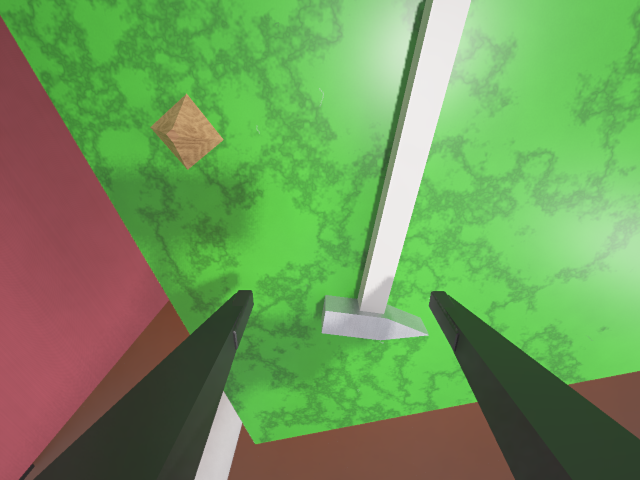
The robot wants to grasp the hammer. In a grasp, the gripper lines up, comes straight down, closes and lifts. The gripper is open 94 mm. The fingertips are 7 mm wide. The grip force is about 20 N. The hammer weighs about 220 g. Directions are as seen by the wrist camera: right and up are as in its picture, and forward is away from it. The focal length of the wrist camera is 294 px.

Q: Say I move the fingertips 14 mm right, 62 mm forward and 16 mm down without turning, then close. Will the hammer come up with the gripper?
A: Yes.

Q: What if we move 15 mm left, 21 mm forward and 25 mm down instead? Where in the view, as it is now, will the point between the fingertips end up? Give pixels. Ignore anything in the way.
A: [314, 332]

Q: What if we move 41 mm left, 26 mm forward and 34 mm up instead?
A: [273, 235]

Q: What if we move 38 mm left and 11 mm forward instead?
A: [273, 294]
